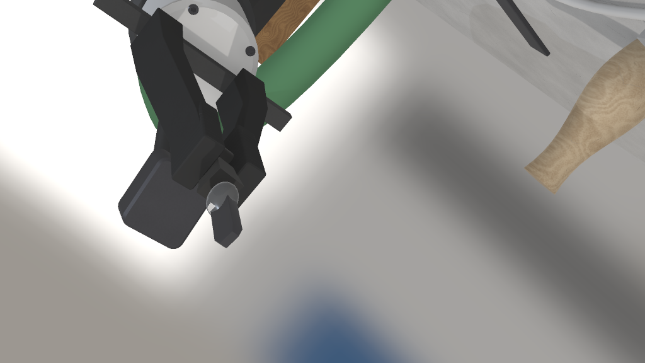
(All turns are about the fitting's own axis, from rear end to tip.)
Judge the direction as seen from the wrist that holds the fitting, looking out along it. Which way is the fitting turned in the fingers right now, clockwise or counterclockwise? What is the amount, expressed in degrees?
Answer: Counterclockwise, 6°

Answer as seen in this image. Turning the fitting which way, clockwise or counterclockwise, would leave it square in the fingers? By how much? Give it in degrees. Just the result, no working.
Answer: Counterclockwise, 6°

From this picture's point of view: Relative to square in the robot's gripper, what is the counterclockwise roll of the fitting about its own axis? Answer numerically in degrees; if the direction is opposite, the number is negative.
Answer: -6

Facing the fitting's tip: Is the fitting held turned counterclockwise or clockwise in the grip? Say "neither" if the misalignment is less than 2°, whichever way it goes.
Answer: Clockwise
